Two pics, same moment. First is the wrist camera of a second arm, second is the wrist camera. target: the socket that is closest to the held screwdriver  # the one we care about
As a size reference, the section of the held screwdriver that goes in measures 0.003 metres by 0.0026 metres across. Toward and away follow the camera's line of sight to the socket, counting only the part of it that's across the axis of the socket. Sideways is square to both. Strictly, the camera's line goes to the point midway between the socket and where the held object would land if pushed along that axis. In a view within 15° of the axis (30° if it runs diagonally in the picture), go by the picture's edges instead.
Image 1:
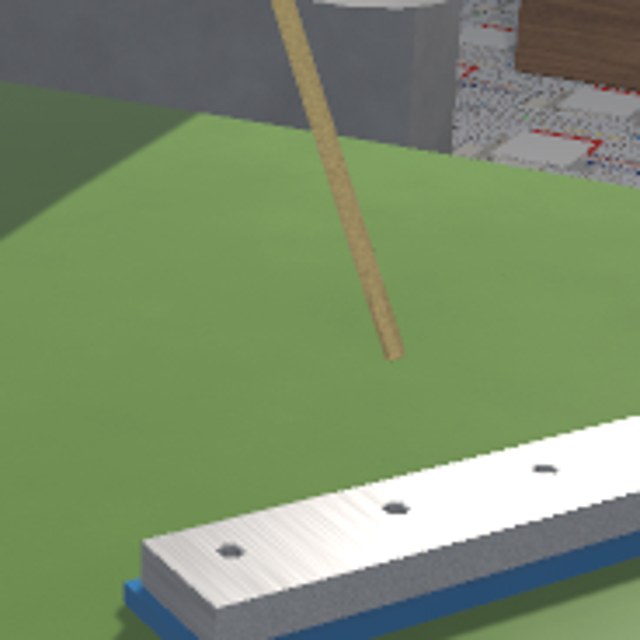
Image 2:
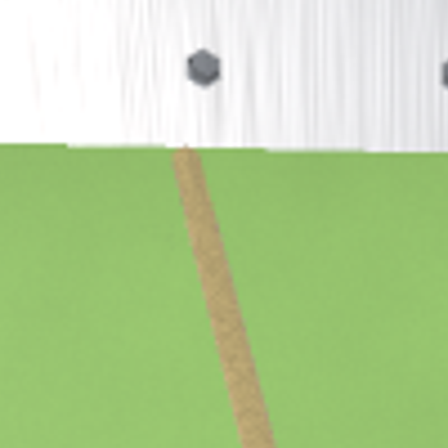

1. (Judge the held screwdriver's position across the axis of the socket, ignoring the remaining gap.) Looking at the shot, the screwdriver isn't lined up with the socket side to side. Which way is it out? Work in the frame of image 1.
Left
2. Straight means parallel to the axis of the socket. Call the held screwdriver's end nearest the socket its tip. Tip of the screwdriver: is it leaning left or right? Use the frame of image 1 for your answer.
Right.
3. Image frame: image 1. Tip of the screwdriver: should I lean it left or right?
Left.
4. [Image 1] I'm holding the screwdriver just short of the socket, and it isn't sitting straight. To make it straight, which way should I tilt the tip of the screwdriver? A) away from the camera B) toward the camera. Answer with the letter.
A
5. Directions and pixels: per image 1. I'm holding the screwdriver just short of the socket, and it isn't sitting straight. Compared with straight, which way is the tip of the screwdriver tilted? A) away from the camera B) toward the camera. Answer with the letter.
B
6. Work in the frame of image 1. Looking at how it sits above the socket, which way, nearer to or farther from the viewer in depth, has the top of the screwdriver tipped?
Away from the viewer
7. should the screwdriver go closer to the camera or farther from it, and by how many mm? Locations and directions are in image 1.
closer to the camera, 1.7 mm
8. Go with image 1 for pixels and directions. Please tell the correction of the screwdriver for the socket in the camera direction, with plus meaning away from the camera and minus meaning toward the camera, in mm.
-1.7 mm
